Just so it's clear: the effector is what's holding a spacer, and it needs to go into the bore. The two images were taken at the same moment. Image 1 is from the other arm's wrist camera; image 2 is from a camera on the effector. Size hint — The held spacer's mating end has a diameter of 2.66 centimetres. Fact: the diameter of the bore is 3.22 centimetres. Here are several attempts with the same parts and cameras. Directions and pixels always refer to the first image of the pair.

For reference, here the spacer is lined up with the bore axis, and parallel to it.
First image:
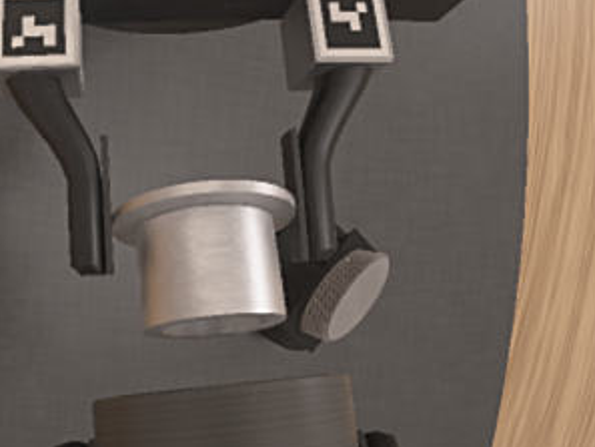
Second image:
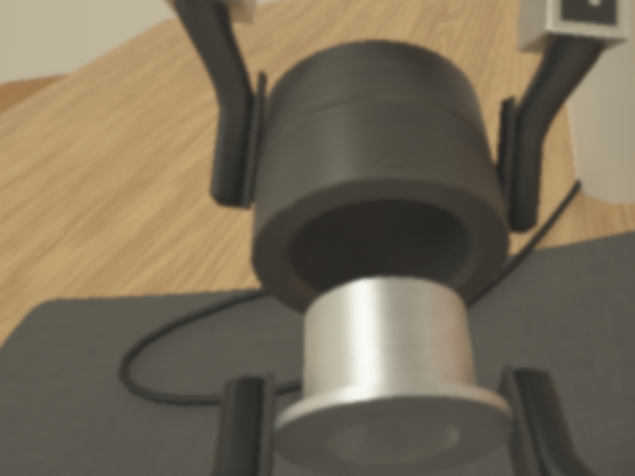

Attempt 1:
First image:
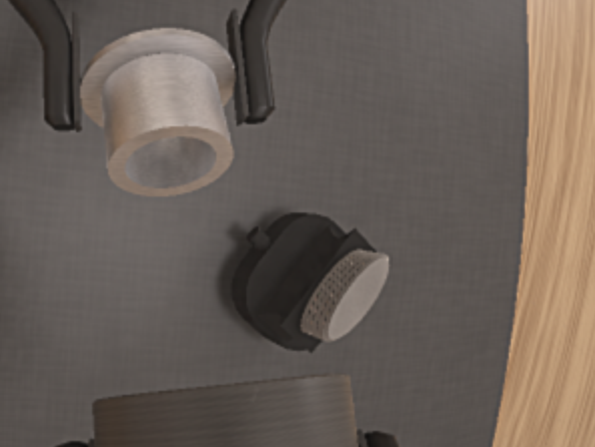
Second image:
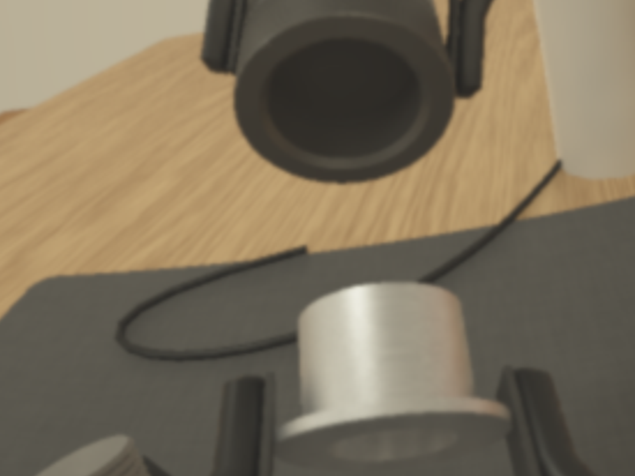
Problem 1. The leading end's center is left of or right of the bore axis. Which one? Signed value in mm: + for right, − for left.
-5.3
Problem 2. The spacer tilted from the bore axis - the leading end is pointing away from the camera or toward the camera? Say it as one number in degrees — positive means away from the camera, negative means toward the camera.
-9
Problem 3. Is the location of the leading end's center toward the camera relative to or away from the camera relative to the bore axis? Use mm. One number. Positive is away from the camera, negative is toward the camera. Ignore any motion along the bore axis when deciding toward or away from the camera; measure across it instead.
+4.6
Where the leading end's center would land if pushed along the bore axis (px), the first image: [192, 396]
